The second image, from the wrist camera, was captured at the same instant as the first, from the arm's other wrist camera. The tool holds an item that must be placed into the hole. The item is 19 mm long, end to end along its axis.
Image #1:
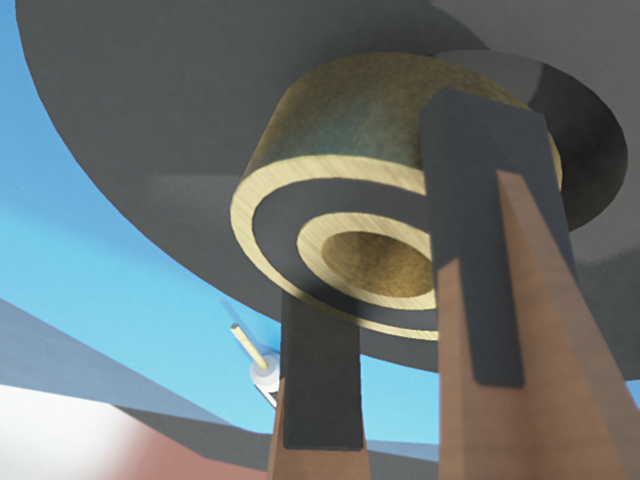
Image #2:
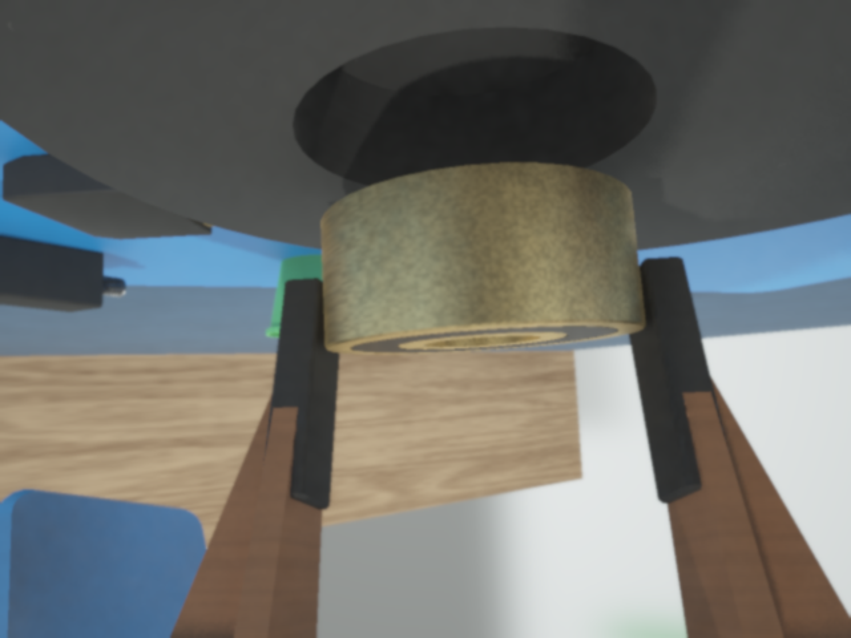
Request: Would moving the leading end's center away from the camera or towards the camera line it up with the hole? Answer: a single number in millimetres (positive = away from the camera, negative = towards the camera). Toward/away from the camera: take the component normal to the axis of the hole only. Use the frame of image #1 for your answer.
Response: 4.6
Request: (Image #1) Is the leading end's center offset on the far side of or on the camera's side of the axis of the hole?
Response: camera's side
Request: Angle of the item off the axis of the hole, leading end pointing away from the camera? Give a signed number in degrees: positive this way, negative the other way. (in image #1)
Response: -1.3
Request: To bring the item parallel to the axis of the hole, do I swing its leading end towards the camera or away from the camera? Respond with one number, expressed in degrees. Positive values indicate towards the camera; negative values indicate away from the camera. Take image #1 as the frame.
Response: -1.3
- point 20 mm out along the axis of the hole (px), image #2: (477, 280)
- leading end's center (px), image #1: (407, 171)
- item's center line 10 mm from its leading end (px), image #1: (392, 220)
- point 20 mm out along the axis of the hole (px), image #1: (453, 258)
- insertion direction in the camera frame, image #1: [0.30, -0.81, 0.51]
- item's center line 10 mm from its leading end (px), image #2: (477, 286)
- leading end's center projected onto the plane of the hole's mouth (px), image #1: (419, 133)
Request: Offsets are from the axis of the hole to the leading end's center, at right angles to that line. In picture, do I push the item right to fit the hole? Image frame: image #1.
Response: Yes
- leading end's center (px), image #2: (472, 223)
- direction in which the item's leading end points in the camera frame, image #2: [-0.06, -0.99, 0.12]
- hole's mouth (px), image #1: (474, 165)
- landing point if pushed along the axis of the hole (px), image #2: (470, 168)
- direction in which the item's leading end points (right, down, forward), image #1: [0.30, -0.82, 0.49]
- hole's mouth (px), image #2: (470, 136)
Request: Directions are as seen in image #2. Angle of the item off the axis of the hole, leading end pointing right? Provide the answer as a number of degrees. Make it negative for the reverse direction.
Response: -1.2
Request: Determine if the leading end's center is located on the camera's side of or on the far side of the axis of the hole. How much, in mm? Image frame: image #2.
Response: 11.5 mm to the far side
